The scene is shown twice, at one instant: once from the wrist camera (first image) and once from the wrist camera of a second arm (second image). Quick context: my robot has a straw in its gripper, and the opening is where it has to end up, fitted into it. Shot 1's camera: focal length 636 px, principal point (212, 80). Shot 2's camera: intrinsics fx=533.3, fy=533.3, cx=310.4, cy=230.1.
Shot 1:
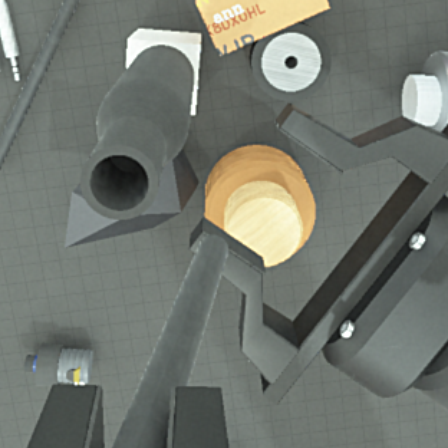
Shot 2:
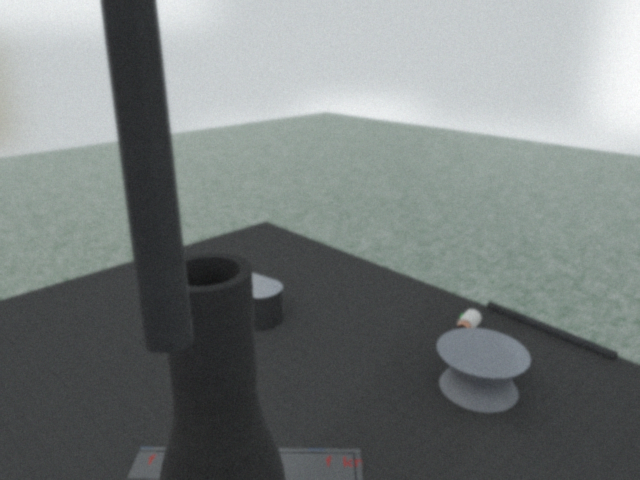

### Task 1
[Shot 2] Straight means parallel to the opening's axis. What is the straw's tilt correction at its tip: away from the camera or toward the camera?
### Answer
The tip needs 9° away from the camera.

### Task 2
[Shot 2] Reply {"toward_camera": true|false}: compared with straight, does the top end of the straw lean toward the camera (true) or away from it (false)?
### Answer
{"toward_camera": false}

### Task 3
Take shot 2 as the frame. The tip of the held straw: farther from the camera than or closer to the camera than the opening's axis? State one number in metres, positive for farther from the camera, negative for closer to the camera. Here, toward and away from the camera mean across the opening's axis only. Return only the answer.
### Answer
-0.0288

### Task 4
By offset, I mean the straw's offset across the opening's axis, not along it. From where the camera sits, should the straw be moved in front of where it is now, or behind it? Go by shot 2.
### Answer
behind
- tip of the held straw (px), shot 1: (213, 249)
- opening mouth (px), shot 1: (119, 183)
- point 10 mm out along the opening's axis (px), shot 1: (113, 197)
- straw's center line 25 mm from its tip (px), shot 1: (197, 294)
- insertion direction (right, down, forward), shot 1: [-0.01, -0.18, 0.98]
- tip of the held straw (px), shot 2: (169, 342)
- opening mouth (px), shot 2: (205, 270)
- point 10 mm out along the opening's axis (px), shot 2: (202, 227)
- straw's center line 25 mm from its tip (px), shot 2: (151, 191)
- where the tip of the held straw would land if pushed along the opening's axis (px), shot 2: (169, 347)
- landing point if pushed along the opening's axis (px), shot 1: (213, 247)

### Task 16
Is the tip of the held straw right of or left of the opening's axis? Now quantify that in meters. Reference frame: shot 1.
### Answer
0.0265 m right

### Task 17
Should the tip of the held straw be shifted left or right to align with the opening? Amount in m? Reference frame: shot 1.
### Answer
0.0265 m left
